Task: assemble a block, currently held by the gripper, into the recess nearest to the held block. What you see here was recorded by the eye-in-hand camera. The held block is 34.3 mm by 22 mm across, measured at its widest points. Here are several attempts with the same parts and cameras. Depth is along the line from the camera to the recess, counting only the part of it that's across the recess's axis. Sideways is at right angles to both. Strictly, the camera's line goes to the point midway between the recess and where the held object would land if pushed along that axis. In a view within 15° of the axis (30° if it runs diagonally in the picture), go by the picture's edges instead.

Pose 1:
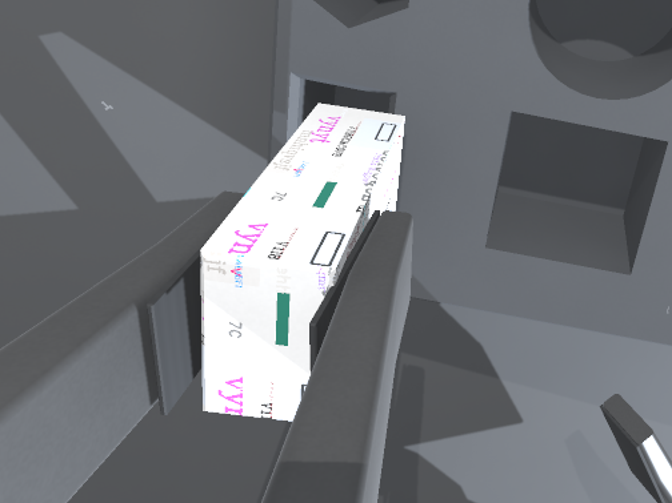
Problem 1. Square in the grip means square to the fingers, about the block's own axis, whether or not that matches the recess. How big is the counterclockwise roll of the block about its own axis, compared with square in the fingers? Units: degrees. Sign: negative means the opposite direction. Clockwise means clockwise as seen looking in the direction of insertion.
-4

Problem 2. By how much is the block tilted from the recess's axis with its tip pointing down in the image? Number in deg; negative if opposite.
0

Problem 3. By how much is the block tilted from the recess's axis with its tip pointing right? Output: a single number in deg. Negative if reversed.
-3

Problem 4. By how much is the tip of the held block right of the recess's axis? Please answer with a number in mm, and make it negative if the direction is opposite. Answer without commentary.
7.7

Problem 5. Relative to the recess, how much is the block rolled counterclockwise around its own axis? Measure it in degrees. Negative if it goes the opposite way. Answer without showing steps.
1
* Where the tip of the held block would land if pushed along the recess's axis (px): (365, 156)

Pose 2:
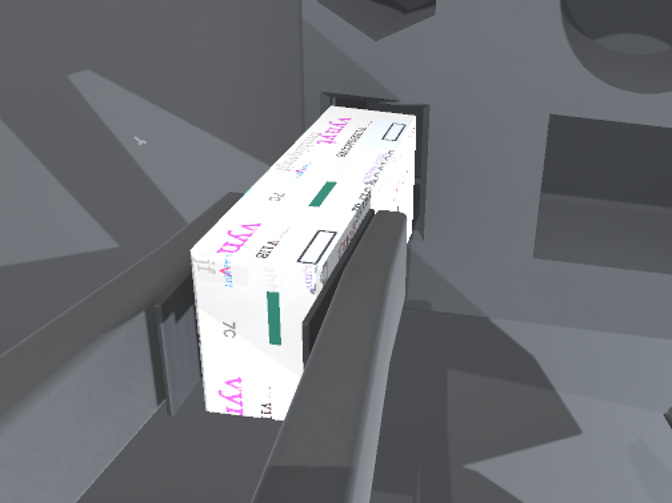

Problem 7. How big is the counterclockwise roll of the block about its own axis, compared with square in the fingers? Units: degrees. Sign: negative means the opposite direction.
0

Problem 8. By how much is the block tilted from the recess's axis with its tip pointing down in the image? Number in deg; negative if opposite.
0

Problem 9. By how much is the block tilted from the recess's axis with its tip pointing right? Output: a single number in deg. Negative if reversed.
0

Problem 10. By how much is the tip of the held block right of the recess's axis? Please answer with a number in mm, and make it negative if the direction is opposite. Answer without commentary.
0.0

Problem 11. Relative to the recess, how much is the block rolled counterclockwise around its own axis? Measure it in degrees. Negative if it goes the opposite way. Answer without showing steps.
0
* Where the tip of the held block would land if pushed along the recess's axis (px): (373, 169)

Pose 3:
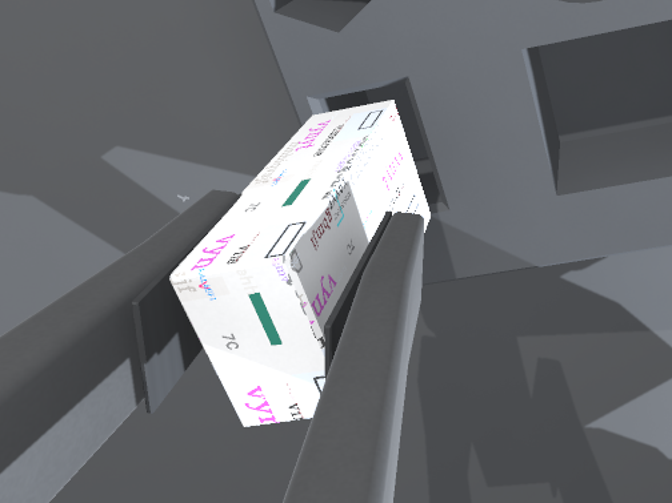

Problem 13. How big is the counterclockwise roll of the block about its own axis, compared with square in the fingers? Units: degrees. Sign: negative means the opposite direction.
18

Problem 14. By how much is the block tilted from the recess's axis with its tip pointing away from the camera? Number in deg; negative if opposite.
0

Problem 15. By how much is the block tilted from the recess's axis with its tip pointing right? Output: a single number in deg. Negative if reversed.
0

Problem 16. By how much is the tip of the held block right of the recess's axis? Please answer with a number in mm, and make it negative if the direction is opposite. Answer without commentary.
0.0

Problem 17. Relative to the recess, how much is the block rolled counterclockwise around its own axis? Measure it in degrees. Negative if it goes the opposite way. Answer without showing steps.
0
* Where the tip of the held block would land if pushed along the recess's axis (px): (380, 155)

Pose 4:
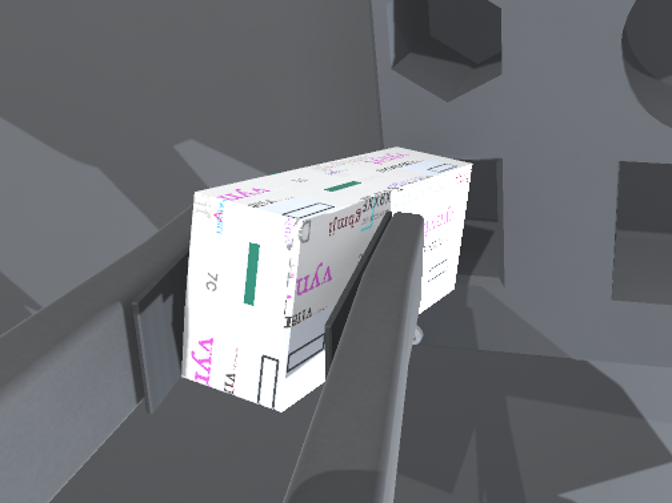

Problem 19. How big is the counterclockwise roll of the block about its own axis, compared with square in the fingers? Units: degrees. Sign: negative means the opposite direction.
-3

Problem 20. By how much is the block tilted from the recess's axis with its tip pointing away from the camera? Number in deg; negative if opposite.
9

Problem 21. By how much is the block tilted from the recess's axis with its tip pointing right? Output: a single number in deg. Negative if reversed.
16

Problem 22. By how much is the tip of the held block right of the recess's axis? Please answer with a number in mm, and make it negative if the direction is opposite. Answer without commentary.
-6.9

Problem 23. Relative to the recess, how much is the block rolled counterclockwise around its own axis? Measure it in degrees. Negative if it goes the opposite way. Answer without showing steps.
-6
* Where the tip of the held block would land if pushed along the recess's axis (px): (434, 204)

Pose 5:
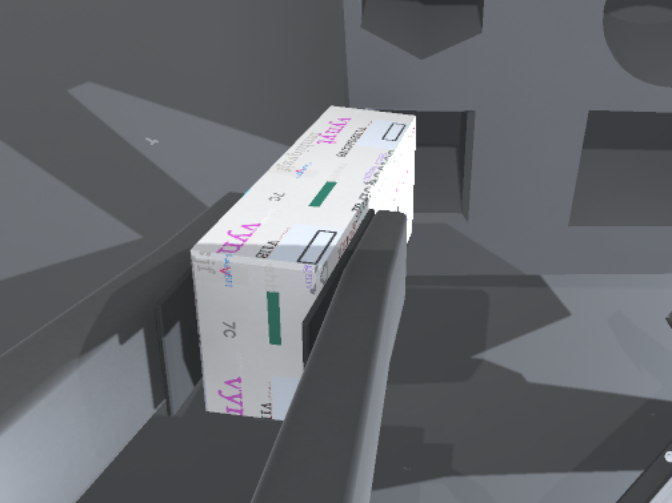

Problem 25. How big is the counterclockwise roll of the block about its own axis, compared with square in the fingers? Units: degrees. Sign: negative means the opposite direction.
0

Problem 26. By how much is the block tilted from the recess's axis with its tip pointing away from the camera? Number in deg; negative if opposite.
13

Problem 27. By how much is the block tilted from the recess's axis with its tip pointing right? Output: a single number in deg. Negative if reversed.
12

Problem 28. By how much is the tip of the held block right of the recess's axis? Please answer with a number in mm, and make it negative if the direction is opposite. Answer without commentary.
-12.4

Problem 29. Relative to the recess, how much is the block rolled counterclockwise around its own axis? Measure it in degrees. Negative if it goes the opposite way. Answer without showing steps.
0
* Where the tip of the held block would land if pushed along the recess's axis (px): (375, 156)

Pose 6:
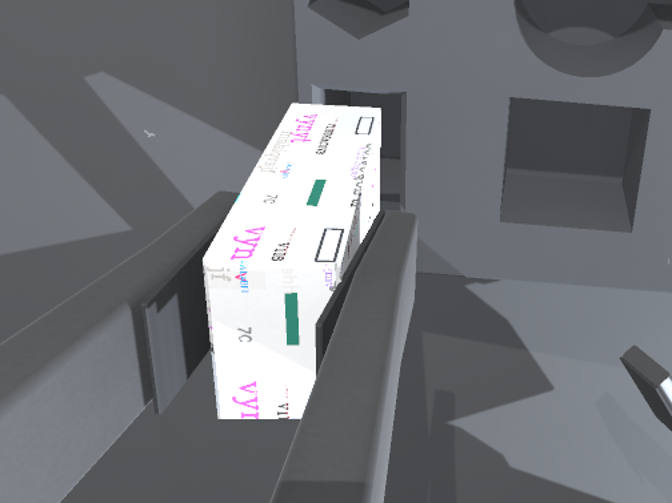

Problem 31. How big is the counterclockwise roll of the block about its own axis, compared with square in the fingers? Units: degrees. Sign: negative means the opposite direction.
0

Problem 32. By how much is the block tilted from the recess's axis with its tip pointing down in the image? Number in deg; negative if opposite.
-1

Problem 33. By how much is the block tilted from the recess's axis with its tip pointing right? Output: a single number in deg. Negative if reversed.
-7

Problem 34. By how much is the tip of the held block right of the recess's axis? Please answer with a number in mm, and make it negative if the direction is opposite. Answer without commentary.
2.7

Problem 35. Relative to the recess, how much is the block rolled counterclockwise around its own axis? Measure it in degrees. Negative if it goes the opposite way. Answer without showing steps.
-1
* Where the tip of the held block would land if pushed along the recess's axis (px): (365, 121)

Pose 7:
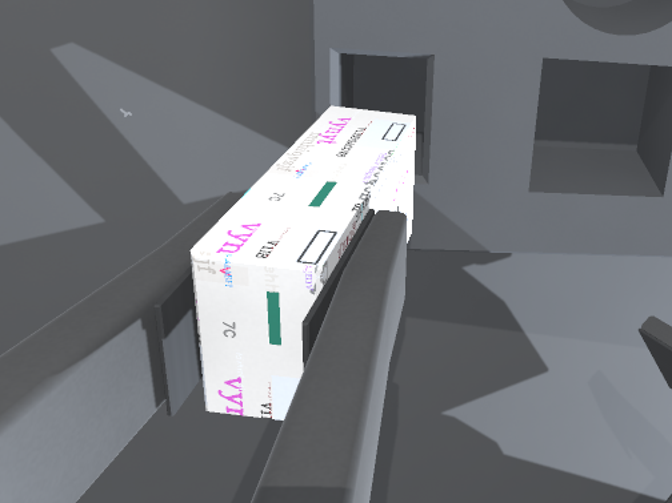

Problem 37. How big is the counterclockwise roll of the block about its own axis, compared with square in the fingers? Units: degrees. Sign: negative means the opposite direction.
0

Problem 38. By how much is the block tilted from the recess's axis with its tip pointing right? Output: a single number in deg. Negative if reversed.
10

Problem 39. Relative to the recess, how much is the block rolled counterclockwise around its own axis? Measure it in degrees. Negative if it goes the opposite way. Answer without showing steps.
0
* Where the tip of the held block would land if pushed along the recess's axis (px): (380, 140)
